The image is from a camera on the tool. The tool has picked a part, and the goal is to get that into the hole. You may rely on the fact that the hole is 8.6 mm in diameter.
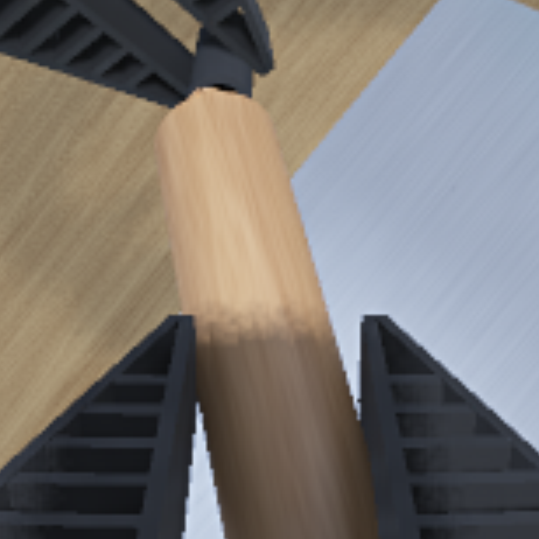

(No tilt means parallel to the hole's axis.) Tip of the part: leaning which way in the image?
Left

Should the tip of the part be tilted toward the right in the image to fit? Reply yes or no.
yes

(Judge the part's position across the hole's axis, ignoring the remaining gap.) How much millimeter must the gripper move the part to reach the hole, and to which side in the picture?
2.7 mm to the right

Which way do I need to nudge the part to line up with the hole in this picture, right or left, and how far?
Right, 2.7 mm
